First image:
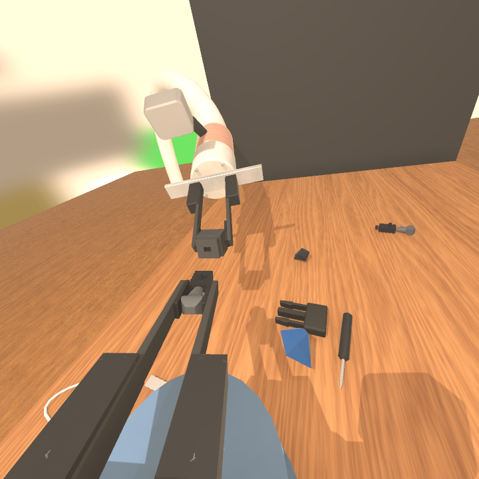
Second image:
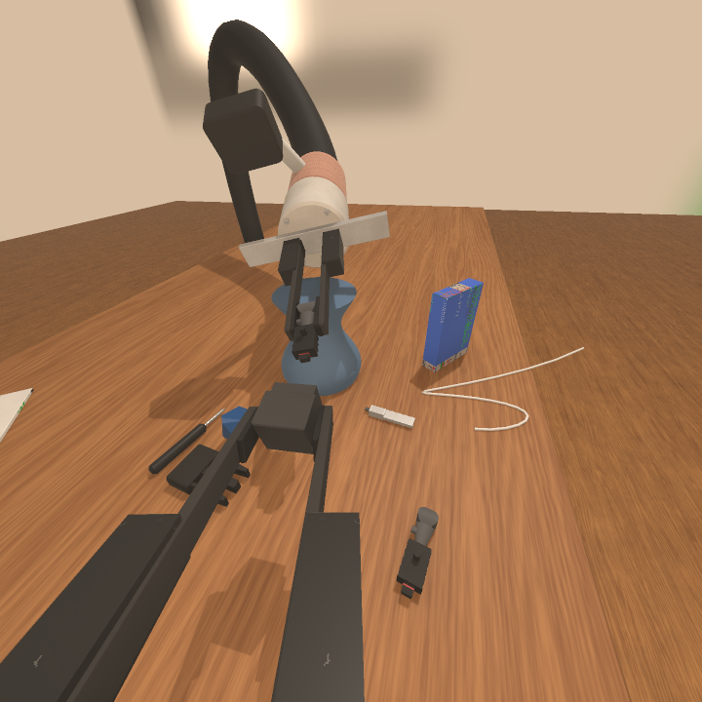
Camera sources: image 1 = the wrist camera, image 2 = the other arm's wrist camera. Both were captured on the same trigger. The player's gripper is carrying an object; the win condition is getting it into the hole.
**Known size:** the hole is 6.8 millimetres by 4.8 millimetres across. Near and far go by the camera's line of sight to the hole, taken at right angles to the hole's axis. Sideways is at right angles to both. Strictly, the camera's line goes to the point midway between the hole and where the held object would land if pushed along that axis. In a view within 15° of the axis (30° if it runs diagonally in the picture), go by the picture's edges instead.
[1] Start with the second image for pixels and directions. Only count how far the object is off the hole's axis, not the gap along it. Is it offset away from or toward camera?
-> Away

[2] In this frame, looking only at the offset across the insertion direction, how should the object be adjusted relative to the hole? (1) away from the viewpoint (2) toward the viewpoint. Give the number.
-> 2

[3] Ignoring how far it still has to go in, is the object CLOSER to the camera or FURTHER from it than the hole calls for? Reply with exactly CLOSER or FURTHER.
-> FURTHER

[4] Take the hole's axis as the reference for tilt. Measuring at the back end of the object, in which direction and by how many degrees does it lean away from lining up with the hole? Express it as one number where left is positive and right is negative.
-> +13°

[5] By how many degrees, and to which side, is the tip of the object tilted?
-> 13° to the right

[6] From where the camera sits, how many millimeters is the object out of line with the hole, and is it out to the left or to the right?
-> 4 mm, to the left

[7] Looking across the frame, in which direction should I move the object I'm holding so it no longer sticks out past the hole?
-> To the right.
